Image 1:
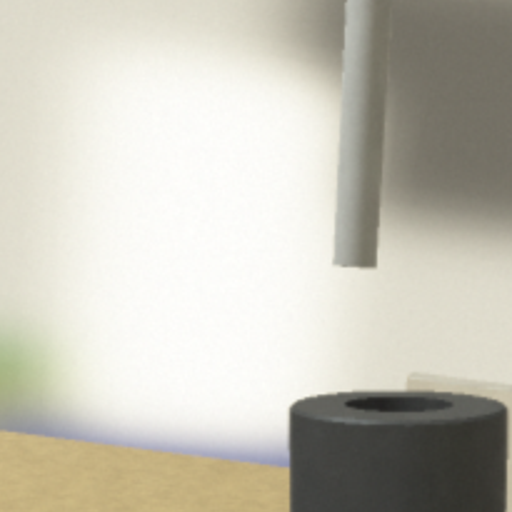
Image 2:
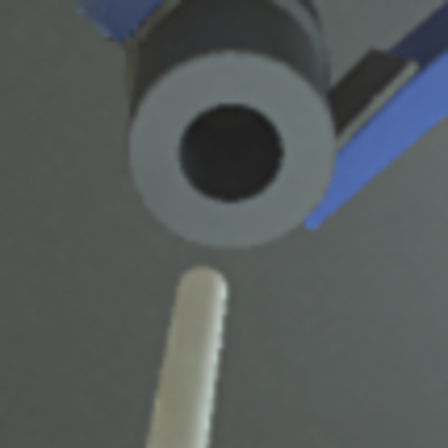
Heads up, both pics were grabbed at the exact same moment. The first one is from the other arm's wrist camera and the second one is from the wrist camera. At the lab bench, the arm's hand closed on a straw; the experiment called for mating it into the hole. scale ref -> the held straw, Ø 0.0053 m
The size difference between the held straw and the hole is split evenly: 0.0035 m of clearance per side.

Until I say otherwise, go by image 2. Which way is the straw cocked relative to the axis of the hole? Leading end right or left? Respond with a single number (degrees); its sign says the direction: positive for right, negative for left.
3
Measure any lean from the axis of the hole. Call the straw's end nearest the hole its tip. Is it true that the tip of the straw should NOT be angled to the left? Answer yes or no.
no
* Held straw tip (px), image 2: [202, 289]
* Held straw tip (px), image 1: [354, 267]
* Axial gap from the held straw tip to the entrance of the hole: 14.9 mm
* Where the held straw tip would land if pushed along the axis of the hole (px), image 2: [202, 241]
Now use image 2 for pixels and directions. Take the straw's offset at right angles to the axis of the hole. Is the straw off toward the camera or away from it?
away
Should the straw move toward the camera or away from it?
toward
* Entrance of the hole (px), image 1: [399, 403]
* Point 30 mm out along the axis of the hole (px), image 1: [400, 127]
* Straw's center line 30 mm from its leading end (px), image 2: [183, 403]
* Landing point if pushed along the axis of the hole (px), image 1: [354, 391]
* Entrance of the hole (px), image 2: [231, 153]
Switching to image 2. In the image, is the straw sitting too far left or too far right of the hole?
Left
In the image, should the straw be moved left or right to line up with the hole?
Right
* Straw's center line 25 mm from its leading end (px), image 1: [366, 49]
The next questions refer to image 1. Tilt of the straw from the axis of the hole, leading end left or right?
Left
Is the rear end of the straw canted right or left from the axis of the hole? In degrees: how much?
Right, 3°
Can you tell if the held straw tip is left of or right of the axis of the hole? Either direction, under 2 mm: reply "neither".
Left
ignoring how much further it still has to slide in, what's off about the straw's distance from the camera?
it's too far
